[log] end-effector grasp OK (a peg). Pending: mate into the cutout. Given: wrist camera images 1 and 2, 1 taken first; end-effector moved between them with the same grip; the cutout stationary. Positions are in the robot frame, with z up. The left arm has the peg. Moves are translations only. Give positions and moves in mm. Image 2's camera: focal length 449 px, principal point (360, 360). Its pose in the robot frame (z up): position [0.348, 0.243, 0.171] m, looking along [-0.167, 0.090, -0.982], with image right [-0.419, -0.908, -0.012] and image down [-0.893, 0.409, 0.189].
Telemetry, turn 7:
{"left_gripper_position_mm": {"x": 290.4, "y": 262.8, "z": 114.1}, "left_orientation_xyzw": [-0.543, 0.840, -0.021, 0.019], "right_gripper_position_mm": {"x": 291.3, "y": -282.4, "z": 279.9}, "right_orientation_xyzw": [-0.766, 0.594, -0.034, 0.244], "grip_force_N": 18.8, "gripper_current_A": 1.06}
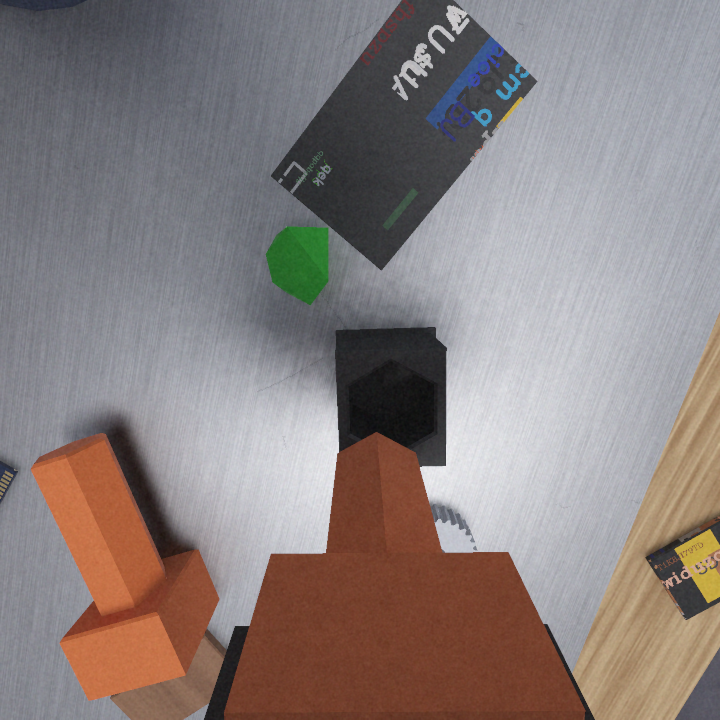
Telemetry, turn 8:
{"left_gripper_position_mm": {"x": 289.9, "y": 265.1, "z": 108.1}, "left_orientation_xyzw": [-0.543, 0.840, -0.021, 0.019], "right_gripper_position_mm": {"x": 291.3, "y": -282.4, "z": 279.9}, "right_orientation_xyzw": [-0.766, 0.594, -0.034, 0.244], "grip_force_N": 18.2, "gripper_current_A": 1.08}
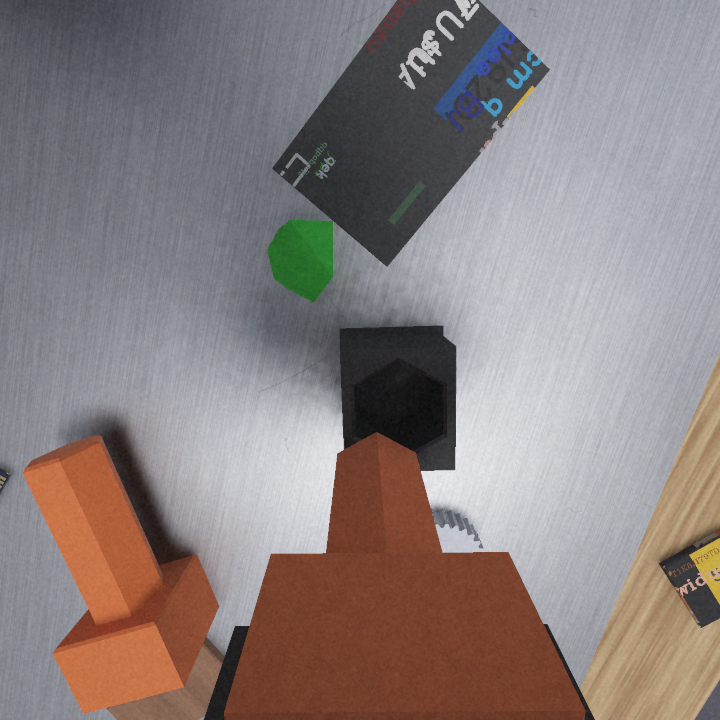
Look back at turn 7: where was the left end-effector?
{"x": 290.4, "y": 262.8, "z": 114.1}

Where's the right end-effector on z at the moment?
279.9 mm
